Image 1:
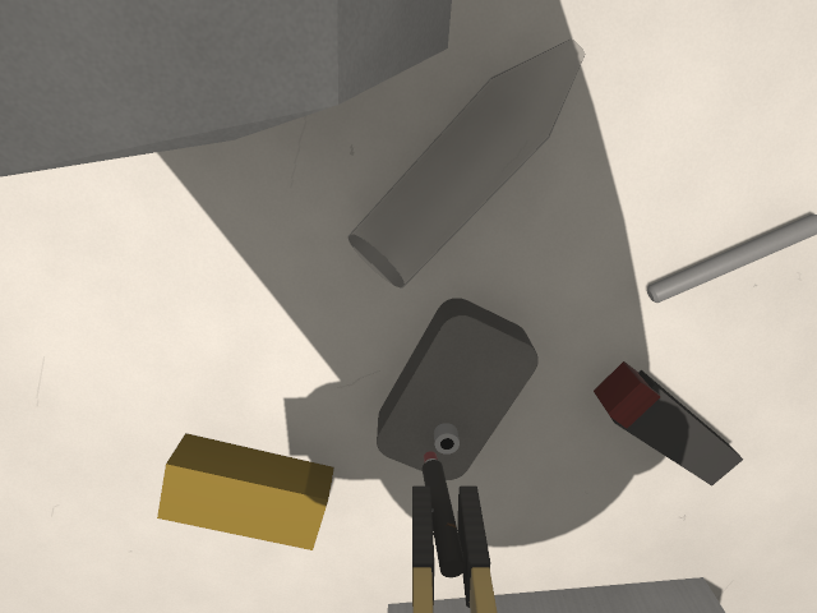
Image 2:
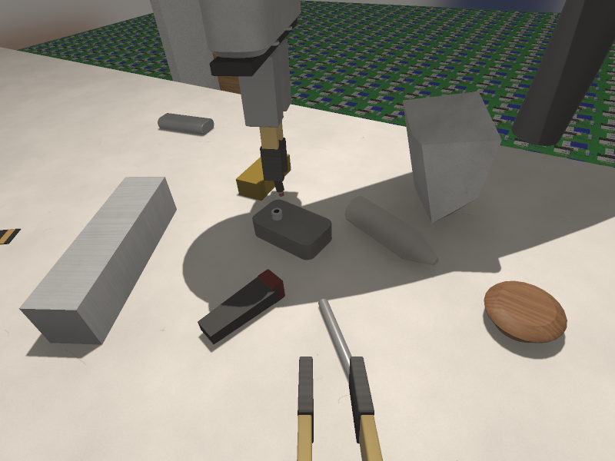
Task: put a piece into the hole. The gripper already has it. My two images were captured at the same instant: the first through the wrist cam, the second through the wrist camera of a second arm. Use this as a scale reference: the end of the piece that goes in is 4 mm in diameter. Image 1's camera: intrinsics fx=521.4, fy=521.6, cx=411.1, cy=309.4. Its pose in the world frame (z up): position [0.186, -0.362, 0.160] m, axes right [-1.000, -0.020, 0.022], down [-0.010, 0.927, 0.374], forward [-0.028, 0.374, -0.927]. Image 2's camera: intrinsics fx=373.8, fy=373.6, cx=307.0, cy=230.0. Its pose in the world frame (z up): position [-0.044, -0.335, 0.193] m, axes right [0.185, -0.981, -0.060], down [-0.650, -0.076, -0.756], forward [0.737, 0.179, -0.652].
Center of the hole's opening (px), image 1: (447, 444)
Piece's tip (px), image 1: (430, 456)
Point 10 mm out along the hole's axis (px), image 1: (450, 464)
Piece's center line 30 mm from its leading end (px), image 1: (447, 541)
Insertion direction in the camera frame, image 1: [-0.02, -0.37, 0.93]
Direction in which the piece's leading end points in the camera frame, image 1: [-0.11, -0.45, 0.89]
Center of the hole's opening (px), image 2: (276, 211)
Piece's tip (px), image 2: (281, 194)
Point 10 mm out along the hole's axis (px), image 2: (275, 200)
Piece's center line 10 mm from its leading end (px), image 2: (278, 184)
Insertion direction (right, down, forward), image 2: [0.06, 0.76, 0.65]
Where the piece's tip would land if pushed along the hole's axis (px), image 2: (283, 206)
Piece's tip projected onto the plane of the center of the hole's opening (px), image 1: (428, 434)
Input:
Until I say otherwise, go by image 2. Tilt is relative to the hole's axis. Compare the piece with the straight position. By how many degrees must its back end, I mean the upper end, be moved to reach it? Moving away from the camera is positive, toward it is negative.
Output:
+3°
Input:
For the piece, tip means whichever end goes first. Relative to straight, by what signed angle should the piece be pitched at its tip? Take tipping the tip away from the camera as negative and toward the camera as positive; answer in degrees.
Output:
+3°
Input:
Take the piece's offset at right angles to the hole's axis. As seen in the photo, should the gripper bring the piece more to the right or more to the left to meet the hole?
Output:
It should bring it more to the left.
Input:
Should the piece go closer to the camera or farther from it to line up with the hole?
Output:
Closer
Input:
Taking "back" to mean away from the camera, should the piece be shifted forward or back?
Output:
forward
